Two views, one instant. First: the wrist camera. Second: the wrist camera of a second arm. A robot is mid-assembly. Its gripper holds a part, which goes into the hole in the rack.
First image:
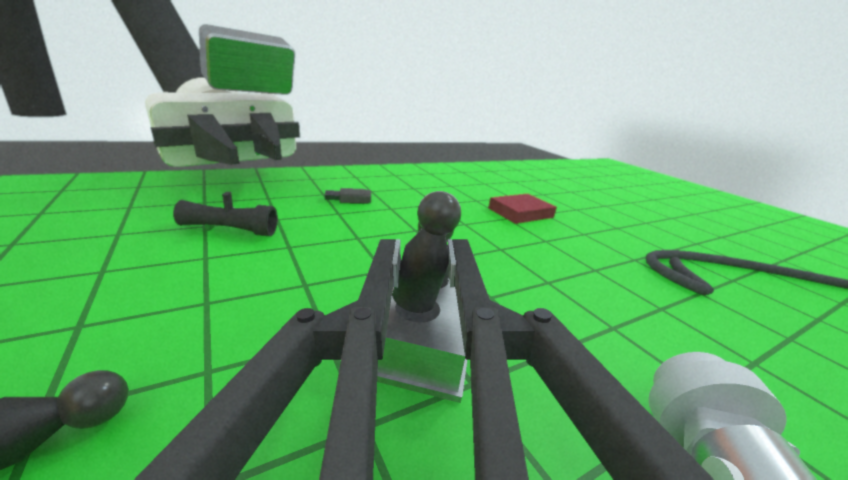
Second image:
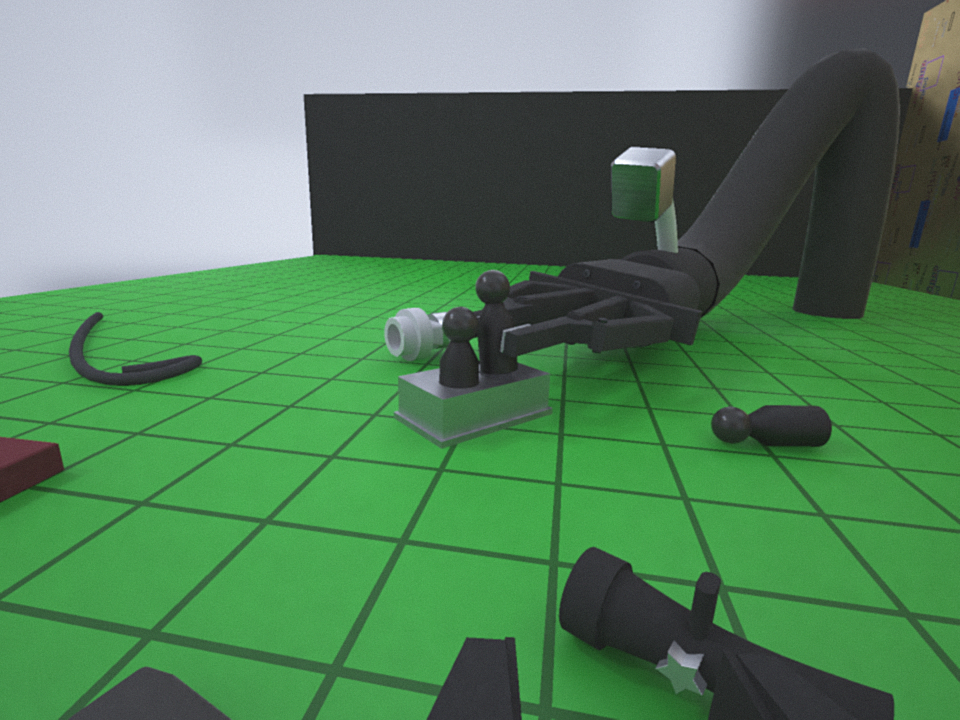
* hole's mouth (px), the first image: (417, 307)
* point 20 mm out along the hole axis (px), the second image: (500, 331)
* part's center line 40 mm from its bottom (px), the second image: (492, 284)
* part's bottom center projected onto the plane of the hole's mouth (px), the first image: (412, 303)

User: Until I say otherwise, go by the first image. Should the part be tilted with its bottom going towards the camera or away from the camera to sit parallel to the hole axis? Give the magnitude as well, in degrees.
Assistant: away, 1°

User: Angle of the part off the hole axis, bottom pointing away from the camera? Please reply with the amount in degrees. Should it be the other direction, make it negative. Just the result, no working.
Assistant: -1

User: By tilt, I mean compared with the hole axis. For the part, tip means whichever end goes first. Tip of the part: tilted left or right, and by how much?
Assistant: Left by 8°
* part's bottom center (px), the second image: (499, 370)
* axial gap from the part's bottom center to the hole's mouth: 2 mm
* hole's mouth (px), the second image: (498, 373)
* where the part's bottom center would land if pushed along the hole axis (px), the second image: (499, 375)
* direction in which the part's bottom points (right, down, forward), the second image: [0.09, 0.98, 0.19]
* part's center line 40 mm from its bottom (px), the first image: (440, 209)
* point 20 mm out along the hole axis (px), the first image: (423, 264)
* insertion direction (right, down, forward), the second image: [-0.03, 0.96, 0.28]
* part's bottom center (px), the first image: (413, 299)

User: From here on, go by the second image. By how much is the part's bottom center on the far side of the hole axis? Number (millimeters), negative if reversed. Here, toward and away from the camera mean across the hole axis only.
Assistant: -3

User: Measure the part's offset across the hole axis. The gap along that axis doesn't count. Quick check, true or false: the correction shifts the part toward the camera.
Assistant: False

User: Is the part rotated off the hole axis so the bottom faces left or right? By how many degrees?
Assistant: right, 7°

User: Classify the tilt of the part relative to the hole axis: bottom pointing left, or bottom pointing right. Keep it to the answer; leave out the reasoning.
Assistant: right
